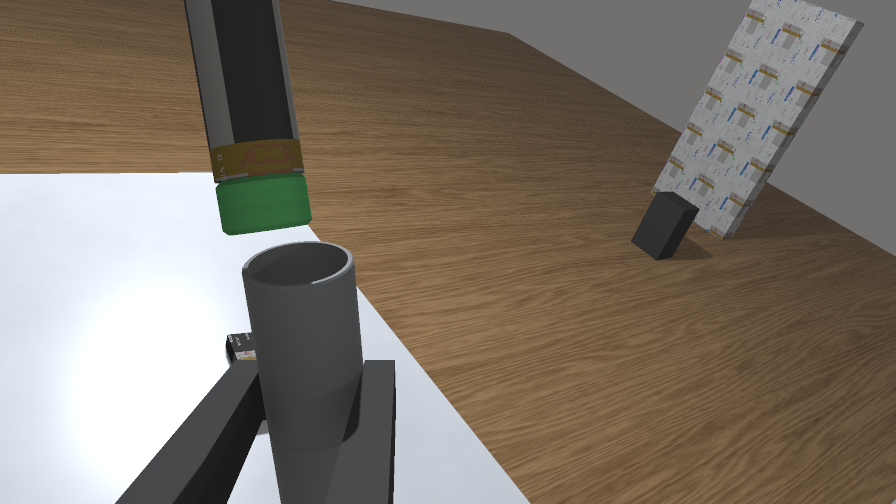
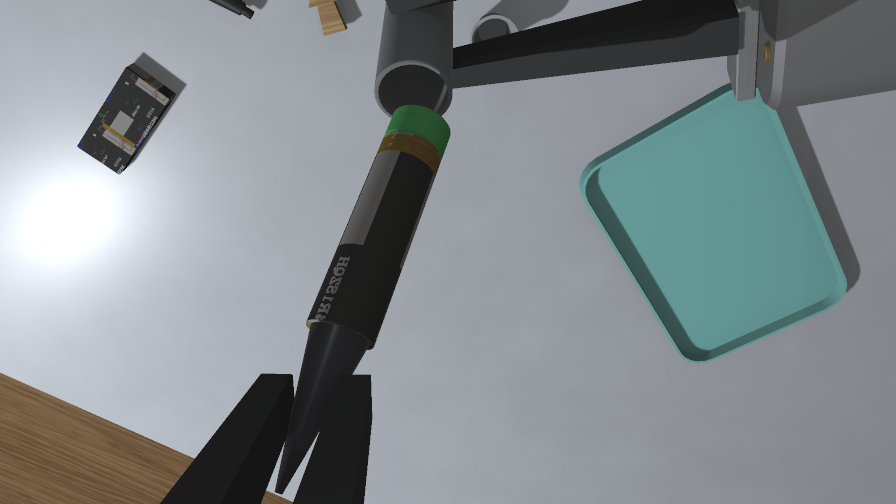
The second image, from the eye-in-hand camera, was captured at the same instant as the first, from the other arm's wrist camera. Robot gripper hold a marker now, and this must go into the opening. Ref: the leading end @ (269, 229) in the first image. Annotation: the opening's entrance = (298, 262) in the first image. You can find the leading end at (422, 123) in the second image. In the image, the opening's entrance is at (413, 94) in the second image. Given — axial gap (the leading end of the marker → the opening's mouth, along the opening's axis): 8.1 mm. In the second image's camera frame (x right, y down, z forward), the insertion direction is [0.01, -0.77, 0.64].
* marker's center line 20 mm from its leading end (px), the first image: (253, 131)
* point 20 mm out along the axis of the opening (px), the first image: (286, 171)
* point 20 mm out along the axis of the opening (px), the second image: (410, 139)
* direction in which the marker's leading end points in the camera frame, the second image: [0.28, -0.86, 0.43]
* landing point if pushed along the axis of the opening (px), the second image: (423, 105)
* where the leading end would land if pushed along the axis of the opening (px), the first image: (274, 265)
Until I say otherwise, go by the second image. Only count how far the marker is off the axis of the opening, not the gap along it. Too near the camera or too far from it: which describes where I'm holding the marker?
Too far from it.
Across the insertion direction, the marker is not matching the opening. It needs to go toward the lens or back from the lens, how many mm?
Toward the lens, 3.8 mm.
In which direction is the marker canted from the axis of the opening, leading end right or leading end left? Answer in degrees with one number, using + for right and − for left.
15
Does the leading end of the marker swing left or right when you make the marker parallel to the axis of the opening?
left
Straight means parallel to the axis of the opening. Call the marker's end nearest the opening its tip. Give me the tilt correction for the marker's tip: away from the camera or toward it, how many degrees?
Away from the camera, 14°
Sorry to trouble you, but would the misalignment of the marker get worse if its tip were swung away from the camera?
No
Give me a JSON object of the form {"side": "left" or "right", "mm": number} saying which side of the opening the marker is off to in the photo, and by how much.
{"side": "right", "mm": 3.3}
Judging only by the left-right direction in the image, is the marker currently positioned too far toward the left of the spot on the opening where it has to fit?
No
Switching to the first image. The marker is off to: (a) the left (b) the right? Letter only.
a
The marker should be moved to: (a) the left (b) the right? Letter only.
b
